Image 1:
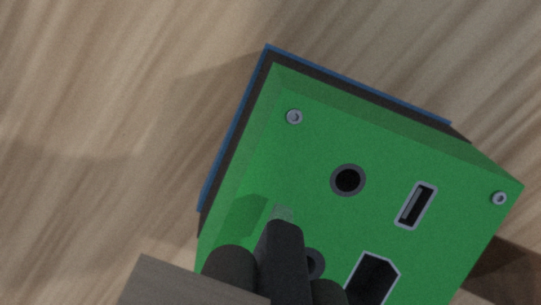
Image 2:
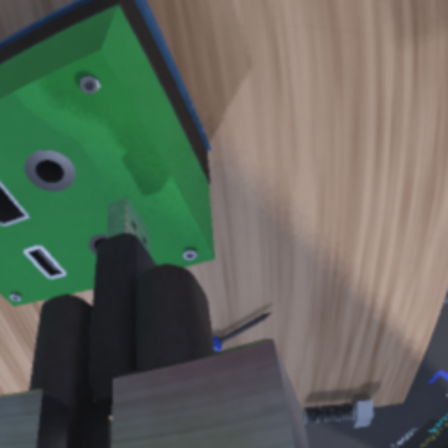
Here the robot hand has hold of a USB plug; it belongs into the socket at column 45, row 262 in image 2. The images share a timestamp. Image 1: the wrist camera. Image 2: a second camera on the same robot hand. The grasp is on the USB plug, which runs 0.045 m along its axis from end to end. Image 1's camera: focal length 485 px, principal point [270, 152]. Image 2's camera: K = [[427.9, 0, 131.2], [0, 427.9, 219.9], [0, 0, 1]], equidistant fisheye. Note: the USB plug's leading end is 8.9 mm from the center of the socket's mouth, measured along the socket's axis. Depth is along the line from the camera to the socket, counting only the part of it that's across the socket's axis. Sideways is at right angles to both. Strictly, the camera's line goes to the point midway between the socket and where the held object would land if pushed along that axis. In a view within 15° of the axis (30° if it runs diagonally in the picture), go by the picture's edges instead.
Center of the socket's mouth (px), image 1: [415, 206]
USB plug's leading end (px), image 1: [274, 225]
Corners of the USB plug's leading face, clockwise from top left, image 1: [275, 201], [292, 208], [273, 248], [256, 241]
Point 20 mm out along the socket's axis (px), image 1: [445, 246]
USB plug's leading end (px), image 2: [129, 218]
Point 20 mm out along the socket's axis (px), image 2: [30, 320]
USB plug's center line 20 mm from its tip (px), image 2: [129, 289]
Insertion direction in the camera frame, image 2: [0.08, -0.70, 0.71]
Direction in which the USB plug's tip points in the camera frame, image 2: [0.00, -0.69, 0.72]
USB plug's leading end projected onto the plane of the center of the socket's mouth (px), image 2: [132, 192]
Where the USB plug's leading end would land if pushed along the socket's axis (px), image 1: [272, 208]

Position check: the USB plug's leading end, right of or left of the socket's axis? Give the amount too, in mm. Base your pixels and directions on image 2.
18.7 mm right

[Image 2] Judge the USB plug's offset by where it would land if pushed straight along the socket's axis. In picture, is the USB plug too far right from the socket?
Yes

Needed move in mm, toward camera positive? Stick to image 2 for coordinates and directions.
-34.0 mm

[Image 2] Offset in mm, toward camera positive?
34.0 mm

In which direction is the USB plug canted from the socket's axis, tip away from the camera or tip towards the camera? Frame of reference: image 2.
Away

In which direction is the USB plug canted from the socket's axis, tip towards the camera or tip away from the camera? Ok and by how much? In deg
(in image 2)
2° away

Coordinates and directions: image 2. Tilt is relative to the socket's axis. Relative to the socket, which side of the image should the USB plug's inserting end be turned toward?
Right

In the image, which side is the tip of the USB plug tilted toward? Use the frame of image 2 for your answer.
Left
